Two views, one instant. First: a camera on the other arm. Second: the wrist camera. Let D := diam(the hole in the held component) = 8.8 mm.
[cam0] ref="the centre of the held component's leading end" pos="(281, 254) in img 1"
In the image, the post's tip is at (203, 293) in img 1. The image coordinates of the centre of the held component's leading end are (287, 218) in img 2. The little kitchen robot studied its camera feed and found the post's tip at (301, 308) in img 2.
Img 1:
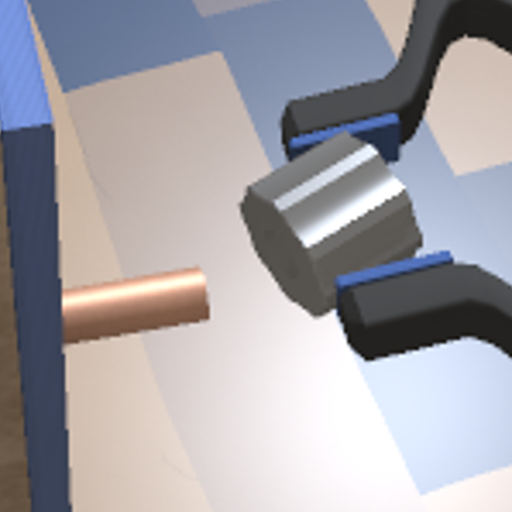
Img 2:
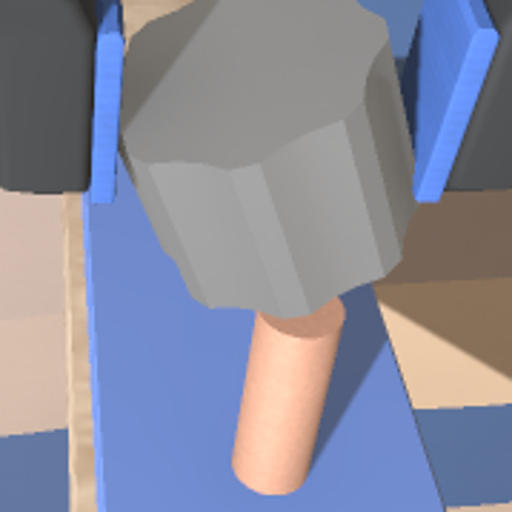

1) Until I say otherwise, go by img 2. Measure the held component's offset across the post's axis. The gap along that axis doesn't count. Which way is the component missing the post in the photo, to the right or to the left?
It's missing it to the left.
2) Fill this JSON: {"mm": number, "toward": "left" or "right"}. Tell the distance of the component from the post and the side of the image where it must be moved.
{"mm": 3, "toward": "right"}
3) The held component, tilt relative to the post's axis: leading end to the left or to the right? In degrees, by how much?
Right, 18.5°
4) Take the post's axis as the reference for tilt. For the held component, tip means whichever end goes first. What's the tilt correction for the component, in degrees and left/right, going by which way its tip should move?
18.5° left
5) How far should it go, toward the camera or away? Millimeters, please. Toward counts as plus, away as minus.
-3 mm
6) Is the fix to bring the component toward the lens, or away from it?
Away from the lens, 3 mm.
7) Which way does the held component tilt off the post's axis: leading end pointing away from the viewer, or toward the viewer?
Away
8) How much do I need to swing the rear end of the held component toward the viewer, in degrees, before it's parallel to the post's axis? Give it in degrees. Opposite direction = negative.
-11.5
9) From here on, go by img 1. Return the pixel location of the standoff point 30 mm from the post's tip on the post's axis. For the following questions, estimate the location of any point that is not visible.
(389, 261)
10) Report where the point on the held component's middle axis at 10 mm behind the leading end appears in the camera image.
(333, 222)
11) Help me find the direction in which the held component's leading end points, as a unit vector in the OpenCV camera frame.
[-0.84, 0.47, -0.25]
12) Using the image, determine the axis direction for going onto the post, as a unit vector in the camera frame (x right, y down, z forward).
[-0.98, 0.16, -0.11]
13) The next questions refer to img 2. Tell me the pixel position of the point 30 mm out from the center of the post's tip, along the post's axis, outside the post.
(353, 45)
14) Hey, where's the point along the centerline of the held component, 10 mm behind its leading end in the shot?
(262, 141)
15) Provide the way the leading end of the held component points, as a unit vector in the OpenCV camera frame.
[0.39, 0.64, 0.66]
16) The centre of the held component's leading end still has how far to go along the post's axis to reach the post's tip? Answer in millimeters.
13 mm
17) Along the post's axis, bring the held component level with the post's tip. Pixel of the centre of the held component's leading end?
(269, 322)
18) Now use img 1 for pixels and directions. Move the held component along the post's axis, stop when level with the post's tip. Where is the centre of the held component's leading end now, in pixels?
(198, 268)
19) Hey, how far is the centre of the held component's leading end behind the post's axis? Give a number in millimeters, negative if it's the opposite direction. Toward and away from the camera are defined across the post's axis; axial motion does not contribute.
0
